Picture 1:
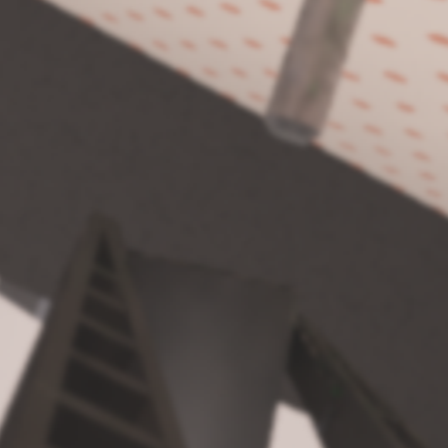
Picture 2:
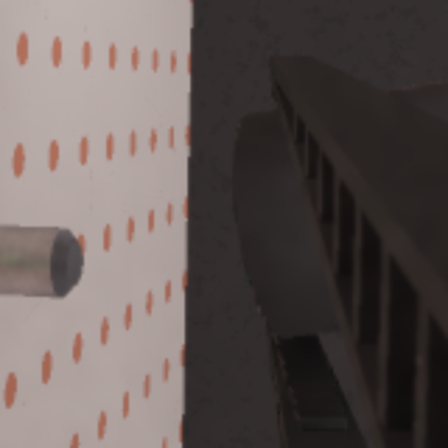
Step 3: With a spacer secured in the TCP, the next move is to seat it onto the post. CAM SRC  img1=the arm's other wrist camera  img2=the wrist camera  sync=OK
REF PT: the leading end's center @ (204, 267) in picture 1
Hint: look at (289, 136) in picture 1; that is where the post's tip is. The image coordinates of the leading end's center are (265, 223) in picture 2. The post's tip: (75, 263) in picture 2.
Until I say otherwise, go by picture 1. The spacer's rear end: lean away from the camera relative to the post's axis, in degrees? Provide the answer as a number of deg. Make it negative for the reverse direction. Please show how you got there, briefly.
If it were straight, the spacer would be seen about 84° from end-on
It's seen about 89° from end-on
Its rear end leans 89 - 84 = 5° farther from the camera, so its leading end points closer to the camera
Final answer: 5

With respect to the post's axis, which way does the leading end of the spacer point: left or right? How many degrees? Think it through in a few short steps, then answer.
Leading end at (204, 267)
10 mm back along its center line: (187, 353)
If it were straight, that would be at (176, 349)
The difference has a component of 11.4 px right
At about 8.75 px/mm, that's 11.4 / 8.75 = 1.3 mm
Its rear end leans asin(1.3 / 10) = 7° that way, so its leading end points left
Final answer: 7° left

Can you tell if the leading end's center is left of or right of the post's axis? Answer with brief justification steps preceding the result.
Leading end at (204, 267), post at (289, 136)
Gap along the axis ≈ 15.3 mm
Pushed straight on, it lands at (244, 148)
Its miss has a component of 38.0 px left
Scale that way ≈ 8.85 px/mm
Offset = 38.0 / 8.85 = 4.3 mm
Final answer: Left

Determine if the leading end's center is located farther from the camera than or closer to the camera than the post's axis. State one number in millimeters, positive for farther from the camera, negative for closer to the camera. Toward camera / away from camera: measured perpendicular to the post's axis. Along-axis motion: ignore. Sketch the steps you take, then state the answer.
Picture 1: leading end at (204, 267), post at (289, 136)
Picture 2: leading end at (265, 223), post at (75, 263)
Let g be the gap along the axis, d the offset away from picture 1's camera, and s the offset to the right in picture 1
s ≈ -4.3 mm
In picture 1 it looks 17.9 mm out along the axis: 0.97 g + 0.23 d = 17.9
In picture 2 it looks -4.9 mm across the axis (down is positive): -0.61 d - 0.79 s = -4.9
Solving: g = 15.2 mm, d = 13.6 mm
Final answer: 13.6
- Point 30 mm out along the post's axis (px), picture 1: (200, 404)
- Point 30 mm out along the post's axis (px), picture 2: (389, 277)
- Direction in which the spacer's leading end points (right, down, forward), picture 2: [-0.93, 0.20, 0.32]
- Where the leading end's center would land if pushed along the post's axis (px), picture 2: (125, 218)

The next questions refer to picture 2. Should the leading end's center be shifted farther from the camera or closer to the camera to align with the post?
Closer

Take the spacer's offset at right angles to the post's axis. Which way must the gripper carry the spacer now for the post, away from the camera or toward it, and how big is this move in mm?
Toward the camera, 13.3 mm.
